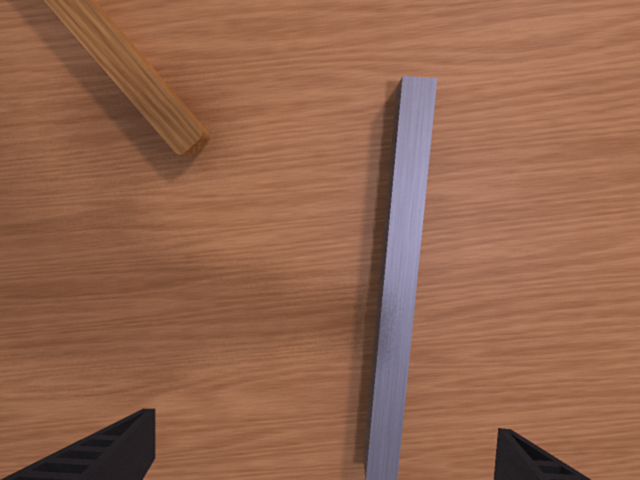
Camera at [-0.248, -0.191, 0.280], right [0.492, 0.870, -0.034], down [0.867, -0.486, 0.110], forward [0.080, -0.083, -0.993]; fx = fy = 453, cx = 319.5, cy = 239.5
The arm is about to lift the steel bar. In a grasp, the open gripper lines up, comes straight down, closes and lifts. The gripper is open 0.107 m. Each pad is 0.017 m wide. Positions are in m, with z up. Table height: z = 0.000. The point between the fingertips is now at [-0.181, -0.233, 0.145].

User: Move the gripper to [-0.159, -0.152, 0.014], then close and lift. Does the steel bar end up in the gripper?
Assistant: Yes.
